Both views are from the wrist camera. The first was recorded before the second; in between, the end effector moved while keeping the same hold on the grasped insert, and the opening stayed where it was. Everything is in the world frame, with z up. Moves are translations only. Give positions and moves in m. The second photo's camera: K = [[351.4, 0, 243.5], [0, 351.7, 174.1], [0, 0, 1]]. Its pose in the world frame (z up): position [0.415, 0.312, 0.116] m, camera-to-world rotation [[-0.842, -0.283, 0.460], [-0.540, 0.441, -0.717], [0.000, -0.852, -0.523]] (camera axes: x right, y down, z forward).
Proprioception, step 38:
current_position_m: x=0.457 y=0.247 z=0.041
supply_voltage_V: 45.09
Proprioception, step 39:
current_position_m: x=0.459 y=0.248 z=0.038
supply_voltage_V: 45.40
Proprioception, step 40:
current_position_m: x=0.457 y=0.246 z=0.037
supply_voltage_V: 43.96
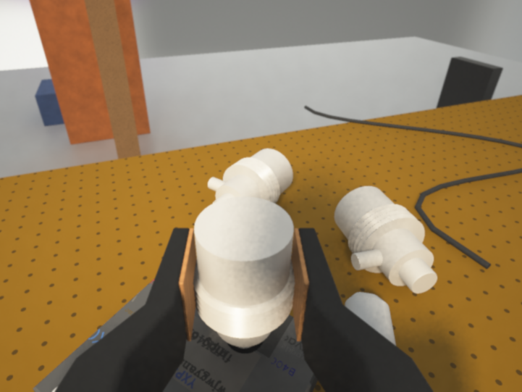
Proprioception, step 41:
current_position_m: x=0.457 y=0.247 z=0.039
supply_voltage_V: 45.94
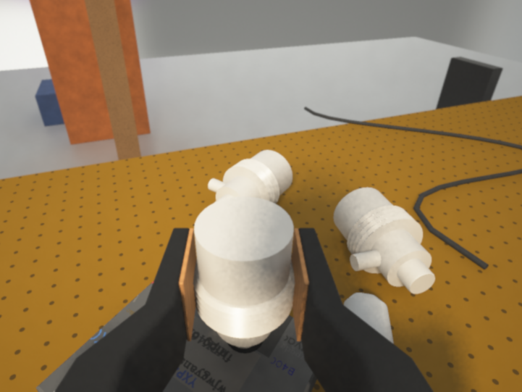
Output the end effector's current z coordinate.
0.039 m
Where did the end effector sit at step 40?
x=0.457 y=0.246 z=0.037
